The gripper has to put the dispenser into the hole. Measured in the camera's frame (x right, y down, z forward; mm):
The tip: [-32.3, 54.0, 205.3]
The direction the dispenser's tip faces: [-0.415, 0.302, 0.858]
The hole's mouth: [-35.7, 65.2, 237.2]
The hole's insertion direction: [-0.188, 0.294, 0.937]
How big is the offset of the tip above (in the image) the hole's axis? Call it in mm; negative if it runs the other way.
1.2
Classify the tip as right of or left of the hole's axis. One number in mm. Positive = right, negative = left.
-3.0
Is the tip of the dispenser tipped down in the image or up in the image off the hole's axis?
Down
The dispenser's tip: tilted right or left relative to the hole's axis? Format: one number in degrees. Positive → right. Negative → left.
-13.7
